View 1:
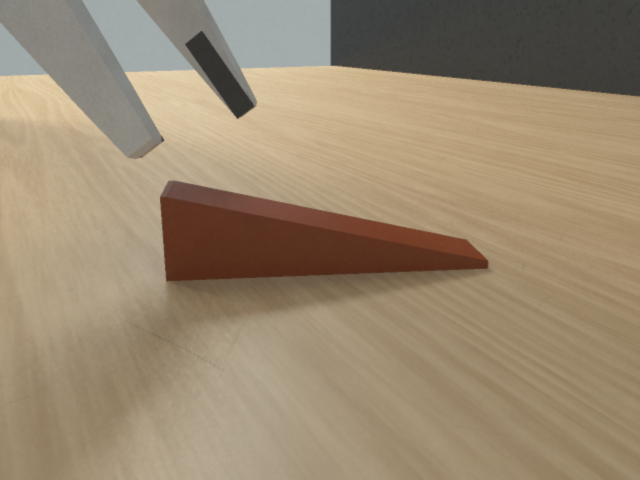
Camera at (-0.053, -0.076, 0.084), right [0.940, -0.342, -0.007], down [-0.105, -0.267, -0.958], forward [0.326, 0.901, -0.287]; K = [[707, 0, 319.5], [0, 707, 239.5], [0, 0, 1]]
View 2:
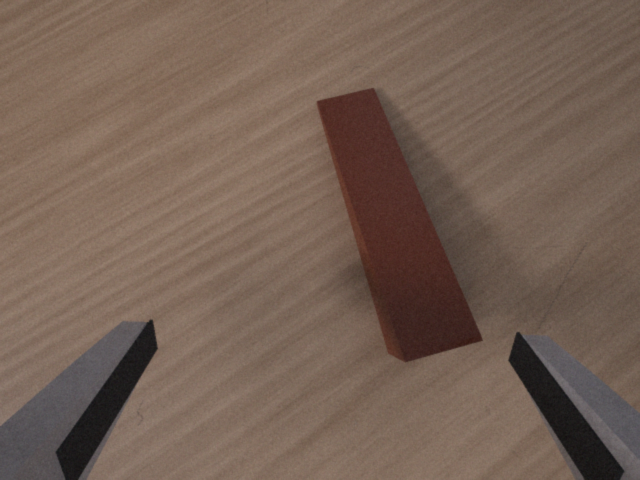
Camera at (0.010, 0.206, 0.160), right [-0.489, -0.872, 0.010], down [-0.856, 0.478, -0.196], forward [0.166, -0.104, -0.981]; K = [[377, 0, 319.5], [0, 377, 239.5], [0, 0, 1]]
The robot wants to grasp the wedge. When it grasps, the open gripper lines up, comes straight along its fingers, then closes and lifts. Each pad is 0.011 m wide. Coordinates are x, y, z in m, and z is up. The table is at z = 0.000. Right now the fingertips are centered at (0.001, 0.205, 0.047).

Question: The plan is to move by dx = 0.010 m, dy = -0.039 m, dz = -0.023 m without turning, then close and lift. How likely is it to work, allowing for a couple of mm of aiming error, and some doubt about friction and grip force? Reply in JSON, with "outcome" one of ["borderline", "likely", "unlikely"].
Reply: {"outcome": "borderline"}

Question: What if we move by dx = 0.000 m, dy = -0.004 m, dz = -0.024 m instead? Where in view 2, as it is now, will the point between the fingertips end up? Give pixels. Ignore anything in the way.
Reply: (341, 329)

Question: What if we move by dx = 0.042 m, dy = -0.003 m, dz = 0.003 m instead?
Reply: (276, 210)

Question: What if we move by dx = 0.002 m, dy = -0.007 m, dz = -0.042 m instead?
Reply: (341, 318)
